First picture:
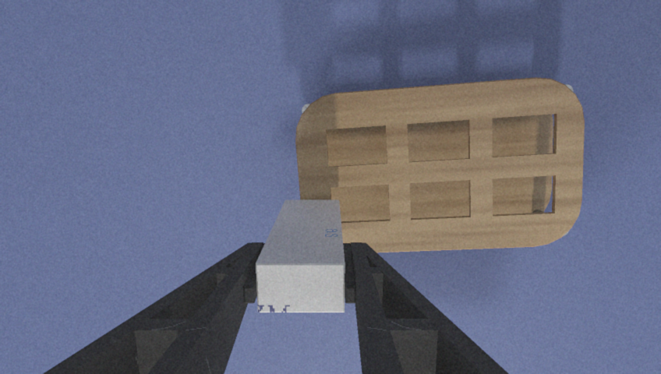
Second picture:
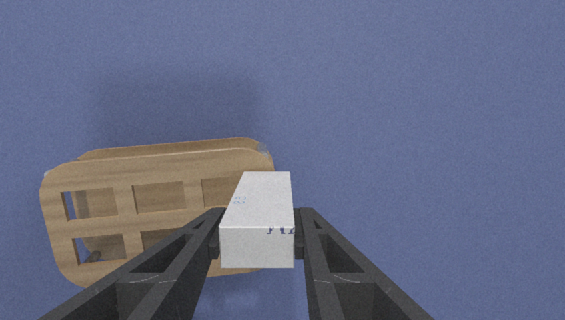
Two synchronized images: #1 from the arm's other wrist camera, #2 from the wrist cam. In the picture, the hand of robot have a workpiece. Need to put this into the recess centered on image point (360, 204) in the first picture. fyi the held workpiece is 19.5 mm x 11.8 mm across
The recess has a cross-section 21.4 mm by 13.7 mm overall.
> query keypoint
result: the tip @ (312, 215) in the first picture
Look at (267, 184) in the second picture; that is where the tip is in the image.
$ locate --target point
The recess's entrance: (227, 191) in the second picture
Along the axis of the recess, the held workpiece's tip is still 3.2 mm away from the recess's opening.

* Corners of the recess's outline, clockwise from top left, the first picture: (329, 187), (388, 184), (390, 220), (332, 223)
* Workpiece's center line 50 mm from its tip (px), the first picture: (303, 271)
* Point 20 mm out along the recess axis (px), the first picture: (358, 217)
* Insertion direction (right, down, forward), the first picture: [0.09, -0.17, 0.98]
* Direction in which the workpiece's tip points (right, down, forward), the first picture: [0.00, -0.21, 0.98]
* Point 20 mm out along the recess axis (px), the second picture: (223, 209)
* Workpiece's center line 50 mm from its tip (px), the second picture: (259, 233)
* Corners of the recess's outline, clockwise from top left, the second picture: (200, 179), (250, 174), (253, 204), (204, 208)
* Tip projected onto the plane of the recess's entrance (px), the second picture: (266, 182)
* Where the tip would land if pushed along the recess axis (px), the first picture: (313, 213)

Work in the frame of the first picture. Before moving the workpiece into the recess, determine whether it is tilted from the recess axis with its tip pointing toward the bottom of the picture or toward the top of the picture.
Up

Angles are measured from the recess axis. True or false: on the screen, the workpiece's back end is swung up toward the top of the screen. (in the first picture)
False

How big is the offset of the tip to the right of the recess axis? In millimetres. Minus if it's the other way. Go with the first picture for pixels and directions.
-17

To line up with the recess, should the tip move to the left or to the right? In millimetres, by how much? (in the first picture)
Right, 17 mm

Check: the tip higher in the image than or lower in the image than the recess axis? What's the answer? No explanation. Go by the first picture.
Lower

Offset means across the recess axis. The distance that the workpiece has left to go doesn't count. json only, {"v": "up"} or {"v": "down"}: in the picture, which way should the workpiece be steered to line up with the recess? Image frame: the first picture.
{"v": "up"}

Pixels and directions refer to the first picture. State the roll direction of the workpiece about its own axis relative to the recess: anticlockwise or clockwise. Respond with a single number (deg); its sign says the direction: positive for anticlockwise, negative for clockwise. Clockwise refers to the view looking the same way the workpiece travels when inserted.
-4.1

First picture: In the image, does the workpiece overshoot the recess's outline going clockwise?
Yes.

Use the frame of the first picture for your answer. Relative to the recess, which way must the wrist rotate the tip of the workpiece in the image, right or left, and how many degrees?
Right, 5.1 degrees

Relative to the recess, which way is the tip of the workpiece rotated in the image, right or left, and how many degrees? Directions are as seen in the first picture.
Left, 5.1 degrees
